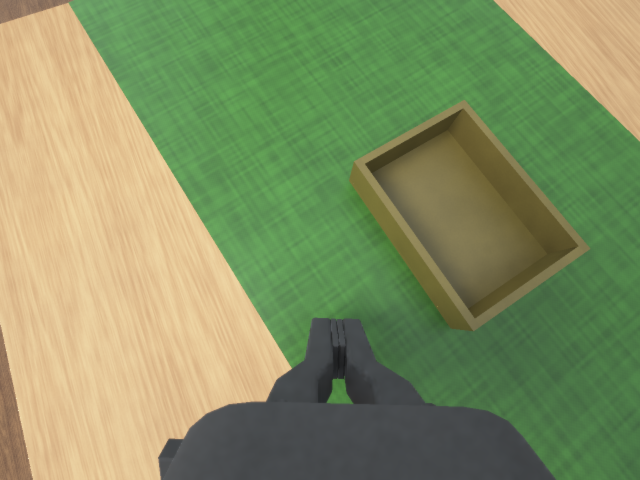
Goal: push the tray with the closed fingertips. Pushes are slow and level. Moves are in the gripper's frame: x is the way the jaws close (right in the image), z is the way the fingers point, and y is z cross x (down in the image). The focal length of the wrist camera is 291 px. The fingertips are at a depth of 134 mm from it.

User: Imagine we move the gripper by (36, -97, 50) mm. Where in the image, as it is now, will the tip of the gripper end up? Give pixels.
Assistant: (404, 128)

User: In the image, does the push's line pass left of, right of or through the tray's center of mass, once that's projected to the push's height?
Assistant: Left of it

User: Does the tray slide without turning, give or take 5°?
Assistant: No.

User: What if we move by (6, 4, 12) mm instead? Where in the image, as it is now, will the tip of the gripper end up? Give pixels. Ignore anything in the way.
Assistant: (346, 328)

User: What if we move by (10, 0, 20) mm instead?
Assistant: (351, 313)
